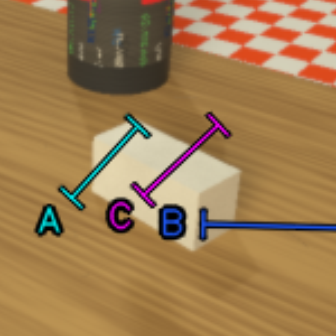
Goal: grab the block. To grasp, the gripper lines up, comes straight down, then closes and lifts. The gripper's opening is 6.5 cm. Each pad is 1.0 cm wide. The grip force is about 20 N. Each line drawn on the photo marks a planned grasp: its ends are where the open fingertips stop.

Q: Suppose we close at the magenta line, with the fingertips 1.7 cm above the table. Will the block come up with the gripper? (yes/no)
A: yes
